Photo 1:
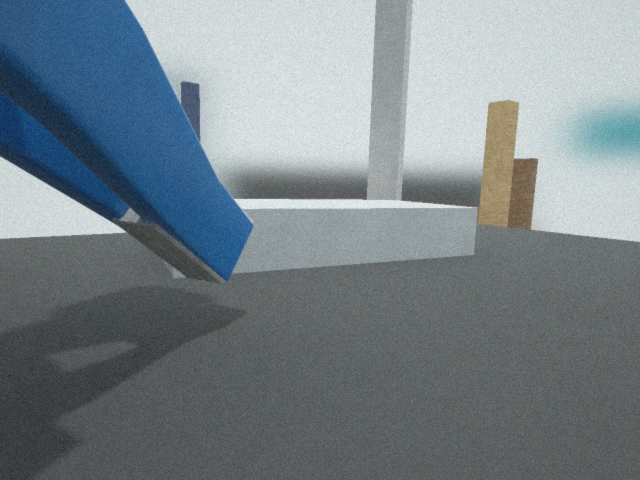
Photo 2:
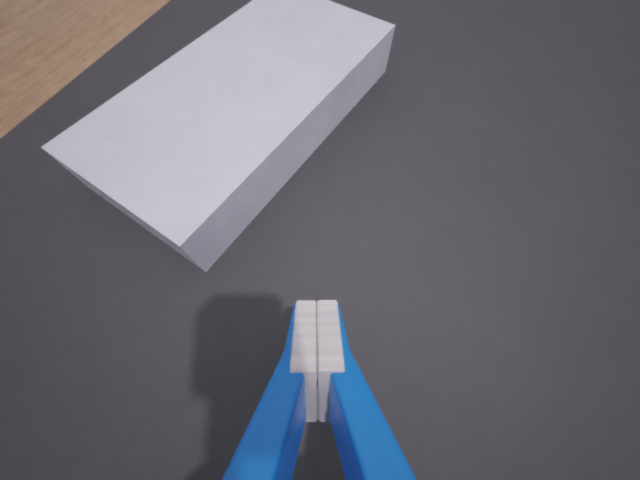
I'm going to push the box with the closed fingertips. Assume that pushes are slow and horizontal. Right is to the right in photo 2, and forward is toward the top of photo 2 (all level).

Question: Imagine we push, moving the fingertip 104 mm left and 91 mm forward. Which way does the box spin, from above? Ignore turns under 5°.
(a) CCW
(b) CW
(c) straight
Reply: b

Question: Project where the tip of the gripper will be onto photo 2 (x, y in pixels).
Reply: (140, 163)
